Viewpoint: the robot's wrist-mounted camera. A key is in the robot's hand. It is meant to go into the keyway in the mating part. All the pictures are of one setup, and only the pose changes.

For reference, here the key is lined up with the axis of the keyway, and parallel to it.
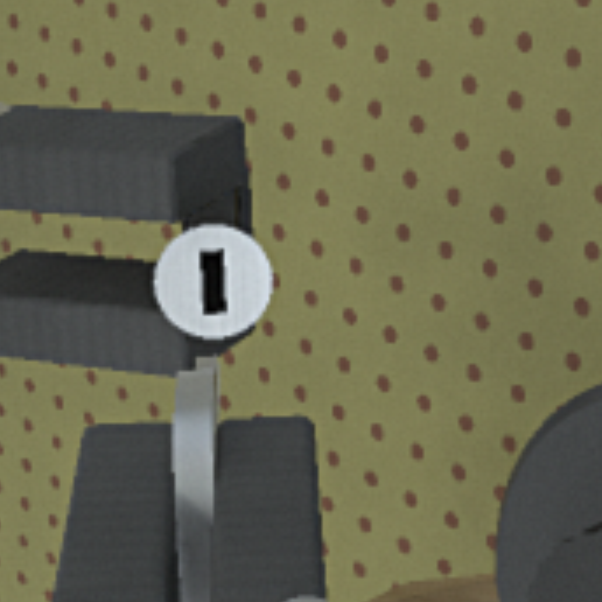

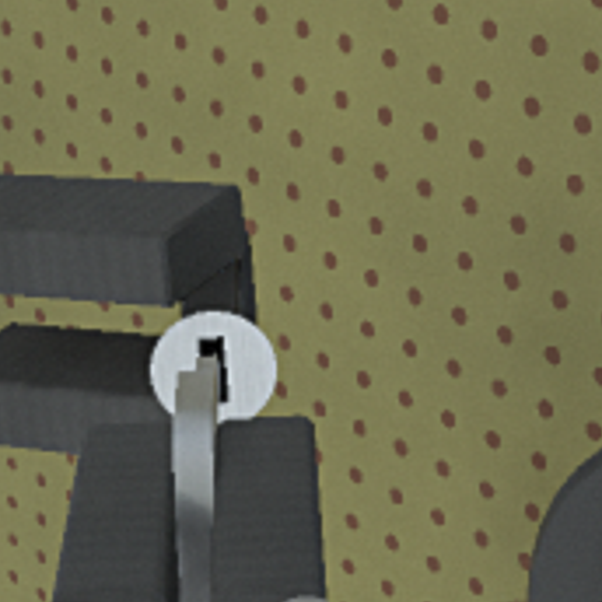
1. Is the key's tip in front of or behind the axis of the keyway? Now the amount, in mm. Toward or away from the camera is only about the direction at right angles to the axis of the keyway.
4 mm in front
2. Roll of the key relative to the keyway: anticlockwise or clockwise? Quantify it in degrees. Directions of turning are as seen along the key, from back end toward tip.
2° clockwise
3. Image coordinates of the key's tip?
[208, 377]

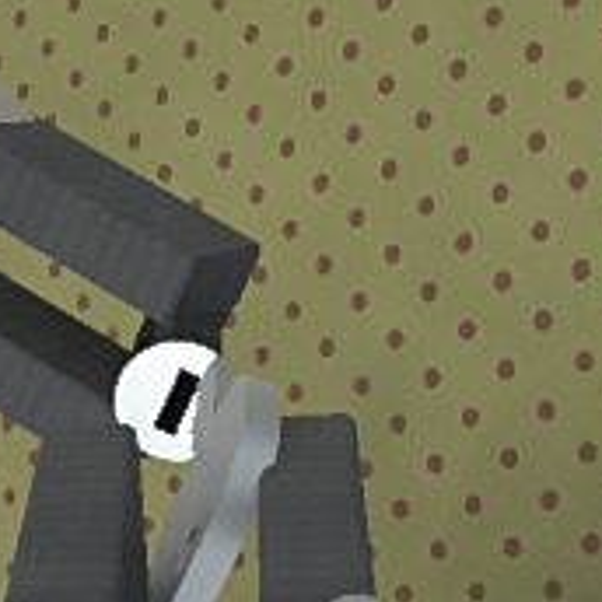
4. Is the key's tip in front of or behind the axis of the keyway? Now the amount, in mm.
7 mm in front
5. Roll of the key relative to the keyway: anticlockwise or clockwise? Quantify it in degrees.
0°
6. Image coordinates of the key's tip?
[212, 377]

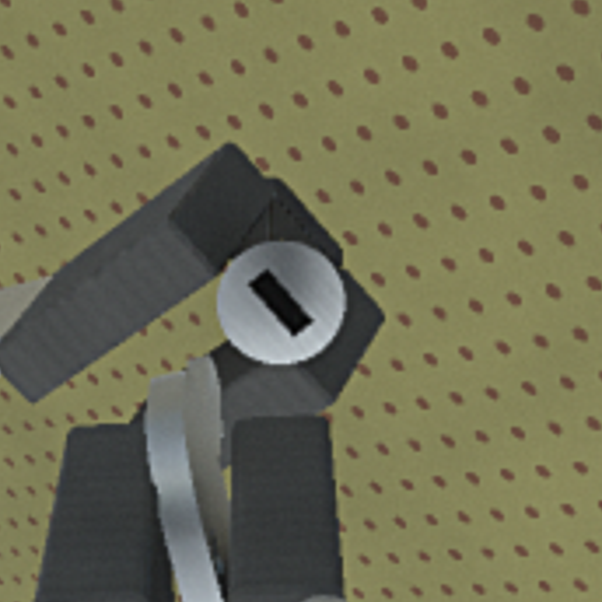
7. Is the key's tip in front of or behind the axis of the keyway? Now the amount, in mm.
5 mm behind
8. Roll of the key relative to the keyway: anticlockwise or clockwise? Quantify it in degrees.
27° clockwise
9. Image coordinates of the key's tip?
[207, 378]

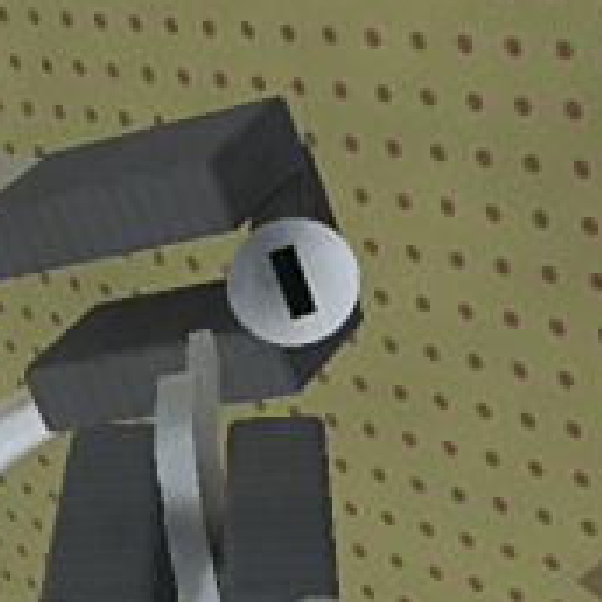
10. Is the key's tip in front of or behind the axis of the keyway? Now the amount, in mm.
5 mm behind
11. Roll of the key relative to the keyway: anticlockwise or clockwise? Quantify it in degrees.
9° clockwise
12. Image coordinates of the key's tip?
[205, 348]

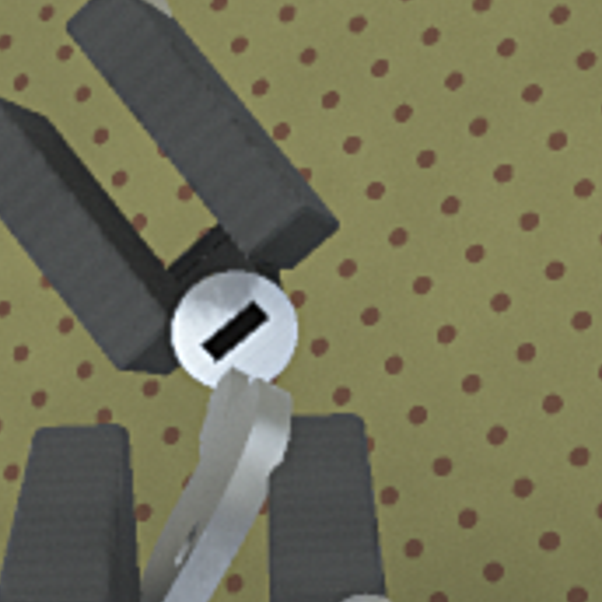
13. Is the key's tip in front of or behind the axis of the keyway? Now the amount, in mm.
1 mm behind
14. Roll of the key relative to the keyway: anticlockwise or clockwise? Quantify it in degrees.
21° anticlockwise
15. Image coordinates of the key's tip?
[225, 388]
